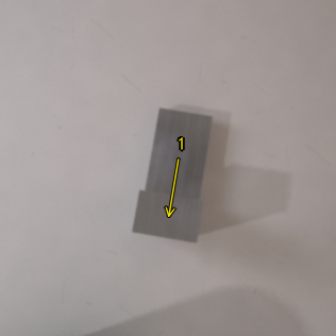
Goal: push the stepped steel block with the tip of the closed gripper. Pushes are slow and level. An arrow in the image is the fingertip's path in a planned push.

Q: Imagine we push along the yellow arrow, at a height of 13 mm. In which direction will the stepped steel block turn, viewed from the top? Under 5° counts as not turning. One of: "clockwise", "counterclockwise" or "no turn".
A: no turn
